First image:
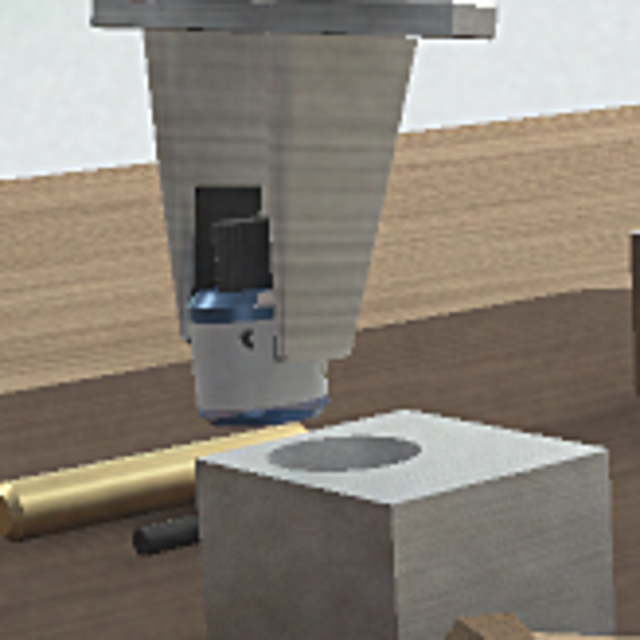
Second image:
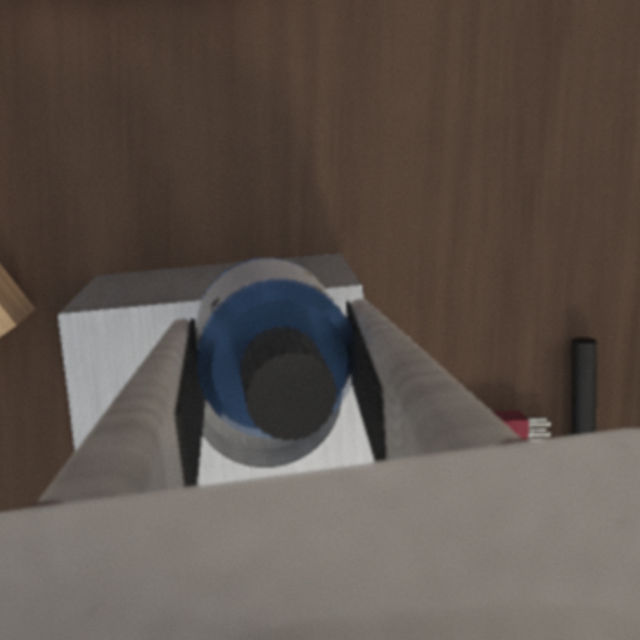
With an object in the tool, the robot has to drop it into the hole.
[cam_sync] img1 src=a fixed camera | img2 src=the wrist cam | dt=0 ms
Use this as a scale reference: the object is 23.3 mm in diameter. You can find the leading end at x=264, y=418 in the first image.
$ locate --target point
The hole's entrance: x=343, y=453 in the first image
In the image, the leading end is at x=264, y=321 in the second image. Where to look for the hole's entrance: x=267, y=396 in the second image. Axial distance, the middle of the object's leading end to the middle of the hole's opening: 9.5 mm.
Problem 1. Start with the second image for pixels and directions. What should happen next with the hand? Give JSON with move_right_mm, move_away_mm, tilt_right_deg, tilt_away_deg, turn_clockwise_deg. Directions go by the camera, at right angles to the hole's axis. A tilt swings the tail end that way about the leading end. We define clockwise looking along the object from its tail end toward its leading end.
{"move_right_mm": -0.2, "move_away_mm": 17.1, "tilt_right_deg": -5, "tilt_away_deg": -1, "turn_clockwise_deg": 0}
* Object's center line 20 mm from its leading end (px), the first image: x=253, y=307
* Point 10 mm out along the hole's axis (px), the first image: x=340, y=399
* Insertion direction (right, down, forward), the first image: [0.07, 0.98, 0.20]
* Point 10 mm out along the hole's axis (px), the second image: x=268, y=417
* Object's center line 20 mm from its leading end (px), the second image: x=277, y=358
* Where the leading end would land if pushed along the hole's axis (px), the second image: x=263, y=308
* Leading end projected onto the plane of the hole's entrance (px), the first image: x=267, y=470

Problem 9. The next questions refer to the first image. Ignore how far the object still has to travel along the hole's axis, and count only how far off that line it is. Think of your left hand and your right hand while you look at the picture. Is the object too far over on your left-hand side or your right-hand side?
It's too far over on the left-hand side.

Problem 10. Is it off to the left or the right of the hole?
left
